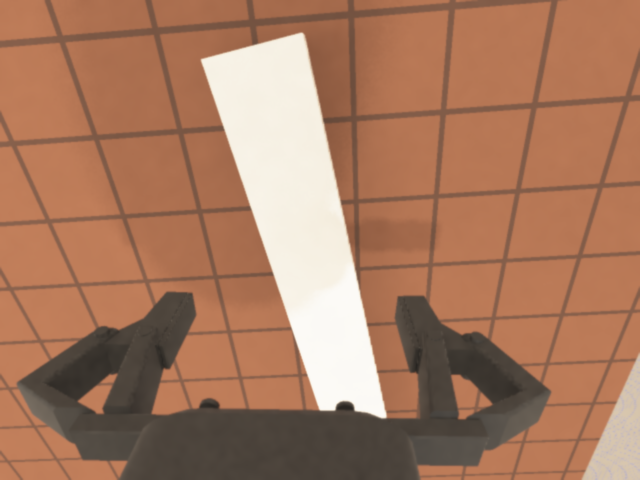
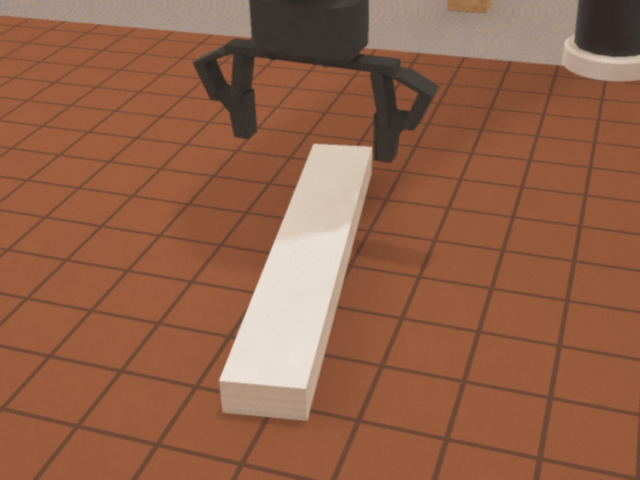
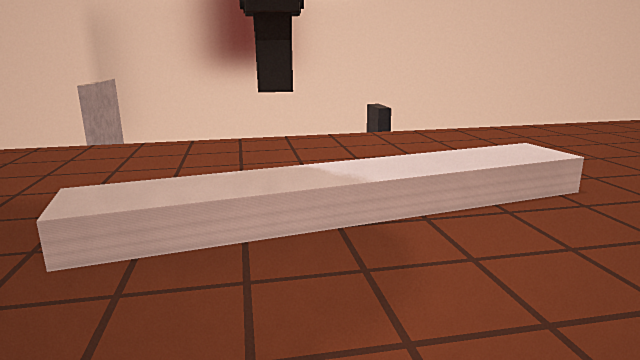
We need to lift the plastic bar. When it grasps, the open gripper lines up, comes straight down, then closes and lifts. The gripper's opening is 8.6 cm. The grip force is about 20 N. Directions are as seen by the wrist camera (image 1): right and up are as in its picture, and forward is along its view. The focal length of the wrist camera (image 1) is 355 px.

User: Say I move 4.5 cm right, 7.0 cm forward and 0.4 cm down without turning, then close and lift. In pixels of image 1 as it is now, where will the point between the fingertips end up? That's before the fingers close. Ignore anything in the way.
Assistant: (375, 291)

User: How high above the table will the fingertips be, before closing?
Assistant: 0.8 cm

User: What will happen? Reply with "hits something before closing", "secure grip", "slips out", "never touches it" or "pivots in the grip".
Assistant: hits something before closing
